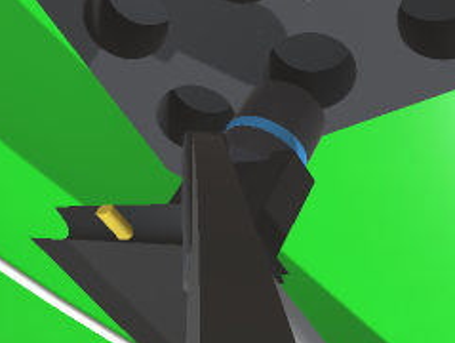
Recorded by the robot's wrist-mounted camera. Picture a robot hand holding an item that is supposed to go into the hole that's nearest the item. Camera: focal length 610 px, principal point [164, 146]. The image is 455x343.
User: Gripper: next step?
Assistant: Swing the item's back end 18 degrees right and 12 degrees toward the camera, pivoting on its tip. Shift the item 5.1 mm right and 3.7 mm toward the camera. Then guide it straight in.
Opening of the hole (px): [309, 73]
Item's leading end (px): [287, 111]
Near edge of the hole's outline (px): [314, 32]
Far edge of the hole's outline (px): [304, 110]
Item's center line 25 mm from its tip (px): [249, 174]
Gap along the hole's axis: 15.4 mm
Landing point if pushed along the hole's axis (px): [290, 82]
